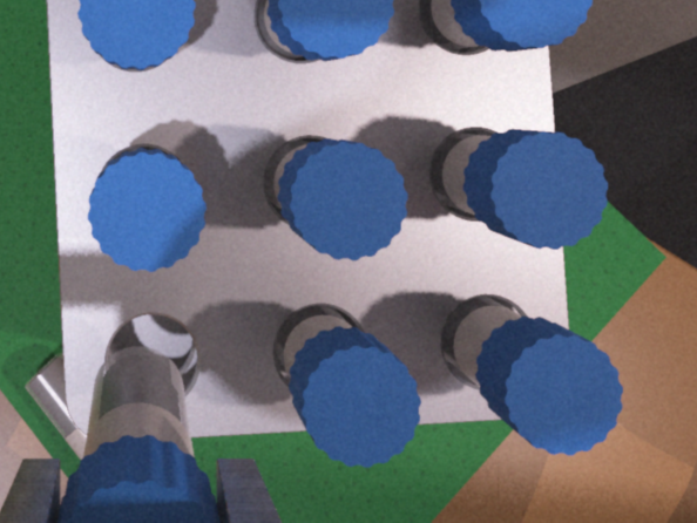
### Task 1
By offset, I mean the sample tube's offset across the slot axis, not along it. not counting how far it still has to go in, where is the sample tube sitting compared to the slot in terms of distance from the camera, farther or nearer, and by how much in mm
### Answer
nearer, 2.0 mm
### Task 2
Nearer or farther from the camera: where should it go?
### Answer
farther
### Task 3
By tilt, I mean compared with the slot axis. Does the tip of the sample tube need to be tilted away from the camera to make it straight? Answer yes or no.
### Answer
yes
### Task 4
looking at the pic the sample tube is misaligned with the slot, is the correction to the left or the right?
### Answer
to the right
